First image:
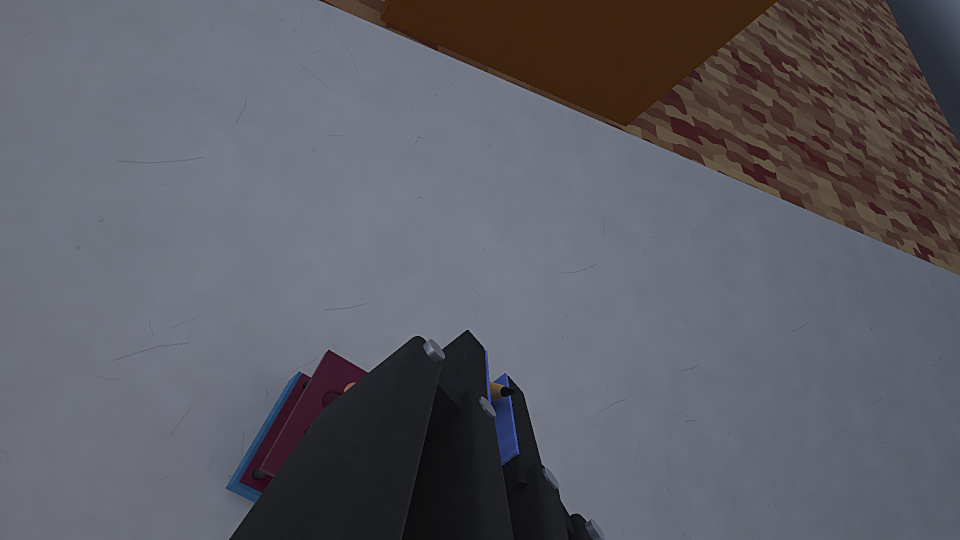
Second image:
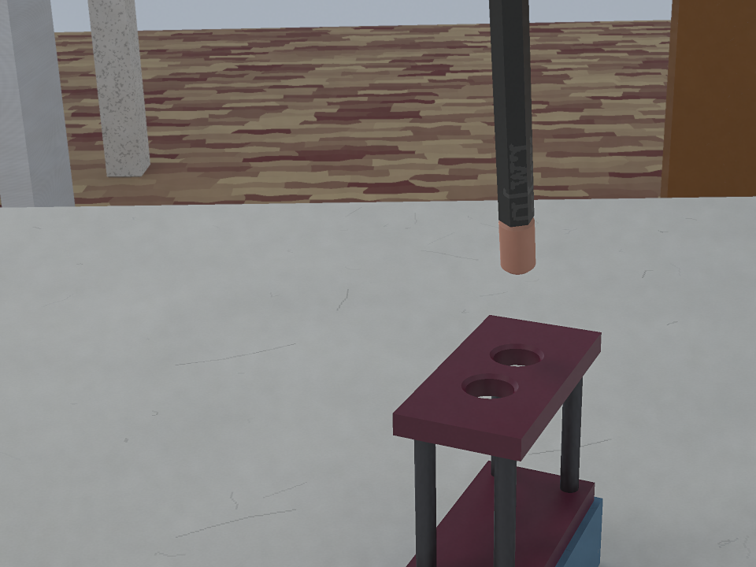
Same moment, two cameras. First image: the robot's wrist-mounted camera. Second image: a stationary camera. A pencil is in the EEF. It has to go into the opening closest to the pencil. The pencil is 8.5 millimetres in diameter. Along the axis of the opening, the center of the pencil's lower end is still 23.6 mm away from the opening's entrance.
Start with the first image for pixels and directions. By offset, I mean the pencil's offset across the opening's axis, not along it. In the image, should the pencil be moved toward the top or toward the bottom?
Top
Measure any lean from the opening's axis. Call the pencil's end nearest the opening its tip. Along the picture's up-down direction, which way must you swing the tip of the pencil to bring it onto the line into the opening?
Downward
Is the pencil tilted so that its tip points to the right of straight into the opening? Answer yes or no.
yes
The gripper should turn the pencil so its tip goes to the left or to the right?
So the tip goes to the left.
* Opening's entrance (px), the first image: (335, 402)
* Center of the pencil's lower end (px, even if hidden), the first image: (352, 392)
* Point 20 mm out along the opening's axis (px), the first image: (350, 392)
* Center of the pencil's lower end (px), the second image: (518, 267)
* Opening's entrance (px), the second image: (516, 354)
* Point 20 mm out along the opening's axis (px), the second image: (518, 279)
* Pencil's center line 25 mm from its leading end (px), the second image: (515, 177)
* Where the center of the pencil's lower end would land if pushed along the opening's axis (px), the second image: (516, 356)
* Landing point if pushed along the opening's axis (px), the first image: (335, 404)
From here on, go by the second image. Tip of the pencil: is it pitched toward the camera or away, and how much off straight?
Away, 13.9°
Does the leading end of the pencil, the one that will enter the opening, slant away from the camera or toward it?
away
